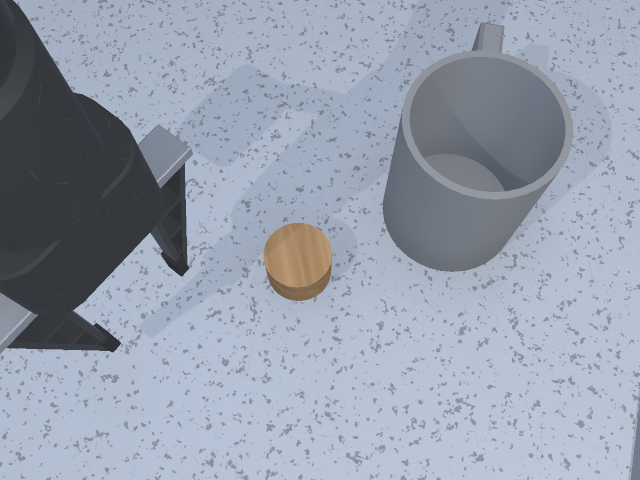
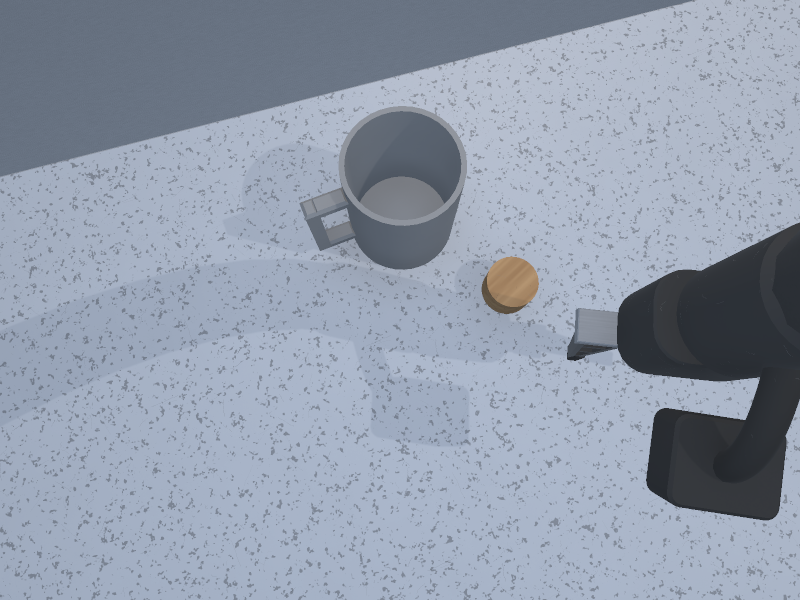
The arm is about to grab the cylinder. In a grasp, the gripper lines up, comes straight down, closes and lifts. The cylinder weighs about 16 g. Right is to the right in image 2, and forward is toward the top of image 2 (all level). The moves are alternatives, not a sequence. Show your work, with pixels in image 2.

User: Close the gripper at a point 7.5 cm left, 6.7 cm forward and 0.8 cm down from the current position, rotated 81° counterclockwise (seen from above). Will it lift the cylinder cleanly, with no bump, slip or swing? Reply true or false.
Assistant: Open fingertips: (487, 295) and (502, 237)
Their height above the table: 1.6 cm
Way in: a finger hits the cylinder at (496, 295).
Answer: false

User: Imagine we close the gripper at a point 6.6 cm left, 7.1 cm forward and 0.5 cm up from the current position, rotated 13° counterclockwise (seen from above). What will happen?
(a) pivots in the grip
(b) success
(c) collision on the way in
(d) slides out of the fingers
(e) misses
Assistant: Open fingertips: (479, 259) and (542, 251)
Their height above the table: 2.9 cm
Way in: clear.
Between the pads: nothing. They close 0.3 cm short of it.
Answer: e

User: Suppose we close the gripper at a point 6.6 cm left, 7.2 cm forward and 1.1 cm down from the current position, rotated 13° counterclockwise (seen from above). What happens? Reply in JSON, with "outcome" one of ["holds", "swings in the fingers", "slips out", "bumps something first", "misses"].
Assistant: Open fingertips: (476, 264) and (537, 257)
Their height above the table: 1.4 cm
Way in: clear.
The fingers overlap it by 1.2 cm from their tips.
They meet a corner or a slope.
That's too steep for friction to hold.
Answer: {"outcome": "slips out"}
